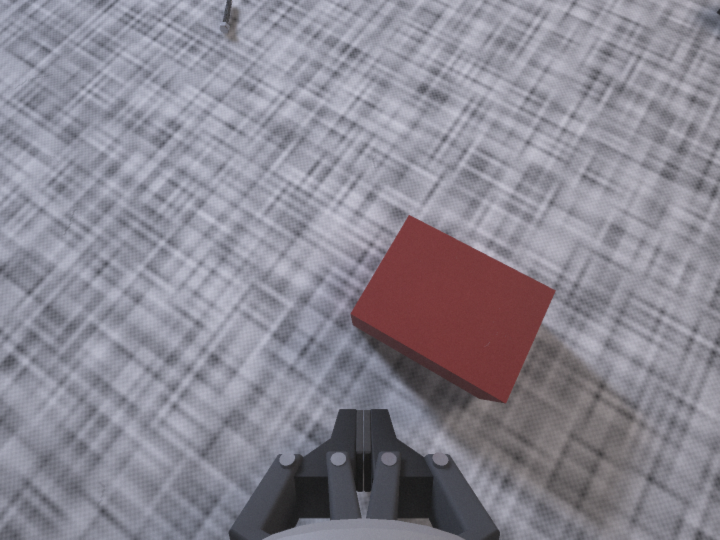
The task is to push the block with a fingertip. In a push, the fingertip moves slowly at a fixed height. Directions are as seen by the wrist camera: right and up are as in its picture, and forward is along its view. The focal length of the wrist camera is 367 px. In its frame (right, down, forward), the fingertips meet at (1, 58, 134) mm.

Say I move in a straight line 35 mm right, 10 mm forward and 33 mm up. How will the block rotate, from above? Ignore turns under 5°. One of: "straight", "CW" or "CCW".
CCW

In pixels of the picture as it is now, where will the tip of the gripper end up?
(453, 332)

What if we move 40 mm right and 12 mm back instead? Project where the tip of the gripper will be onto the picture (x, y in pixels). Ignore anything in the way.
(484, 443)
